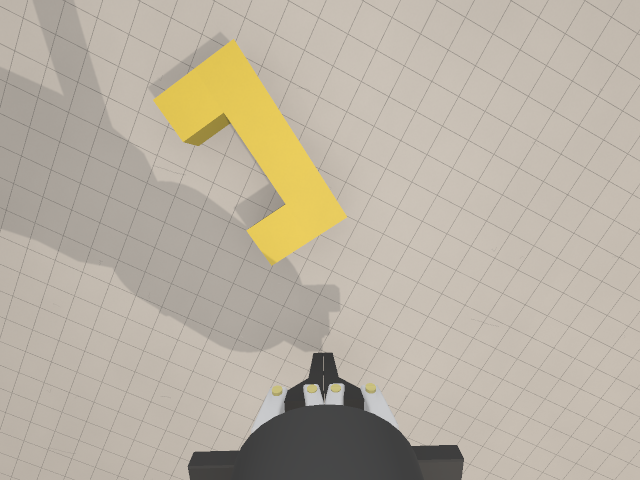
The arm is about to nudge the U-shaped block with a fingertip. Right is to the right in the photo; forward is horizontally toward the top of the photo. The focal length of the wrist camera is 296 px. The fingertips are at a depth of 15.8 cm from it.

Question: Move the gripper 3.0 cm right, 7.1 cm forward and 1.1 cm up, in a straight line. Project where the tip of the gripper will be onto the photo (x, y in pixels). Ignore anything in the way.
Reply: (391, 234)

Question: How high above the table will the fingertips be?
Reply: 2.1 cm

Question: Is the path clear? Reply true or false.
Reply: true
